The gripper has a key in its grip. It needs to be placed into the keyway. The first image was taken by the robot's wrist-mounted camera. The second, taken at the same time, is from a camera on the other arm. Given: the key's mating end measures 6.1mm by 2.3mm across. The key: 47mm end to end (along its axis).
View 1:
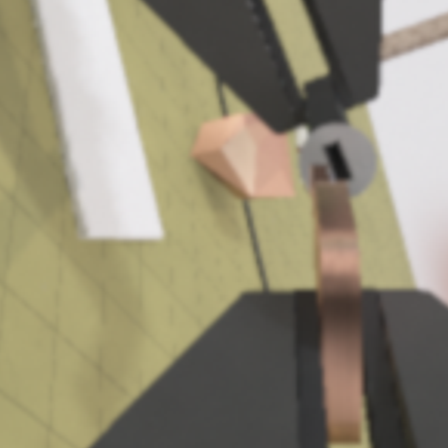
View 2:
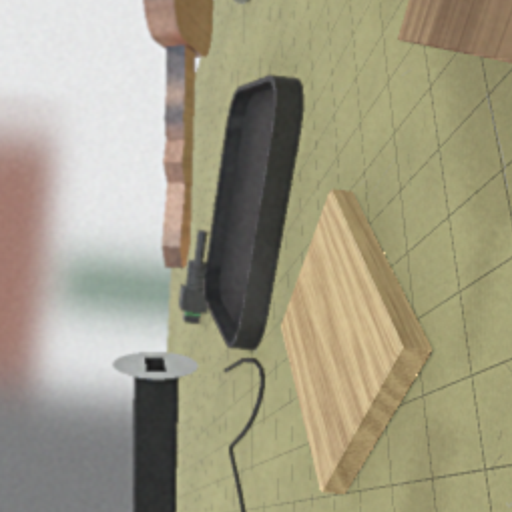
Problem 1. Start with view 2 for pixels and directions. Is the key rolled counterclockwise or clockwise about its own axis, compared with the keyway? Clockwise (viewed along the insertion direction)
clockwise
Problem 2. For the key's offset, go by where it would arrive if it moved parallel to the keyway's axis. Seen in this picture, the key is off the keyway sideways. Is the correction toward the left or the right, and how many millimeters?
Toward the left, 2.6 mm
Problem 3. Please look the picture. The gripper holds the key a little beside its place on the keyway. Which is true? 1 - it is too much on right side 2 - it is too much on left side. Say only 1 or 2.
1
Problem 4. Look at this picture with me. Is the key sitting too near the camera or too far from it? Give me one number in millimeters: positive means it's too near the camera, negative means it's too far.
+3.5 mm
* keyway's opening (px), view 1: (337, 162)
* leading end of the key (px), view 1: (319, 177)
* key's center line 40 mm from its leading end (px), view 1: (337, 321)
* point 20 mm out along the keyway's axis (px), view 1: (347, 210)
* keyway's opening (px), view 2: (155, 364)
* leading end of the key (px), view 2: (175, 267)
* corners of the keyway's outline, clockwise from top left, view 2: (144, 357), (163, 357), (166, 372), (146, 372)
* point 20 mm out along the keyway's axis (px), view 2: (156, 223)
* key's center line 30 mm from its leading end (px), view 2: (181, 20)
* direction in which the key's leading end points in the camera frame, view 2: [0.00, 0.98, 0.21]
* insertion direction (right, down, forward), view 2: [0.00, 0.98, 0.21]
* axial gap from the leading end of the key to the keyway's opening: 0.0146 m
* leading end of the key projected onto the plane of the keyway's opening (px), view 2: (173, 373)
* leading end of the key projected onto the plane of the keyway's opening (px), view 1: (315, 145)
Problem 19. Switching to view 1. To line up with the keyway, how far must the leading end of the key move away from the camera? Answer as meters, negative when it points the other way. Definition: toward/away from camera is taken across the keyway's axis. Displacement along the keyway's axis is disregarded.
0.0032
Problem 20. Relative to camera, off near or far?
Near
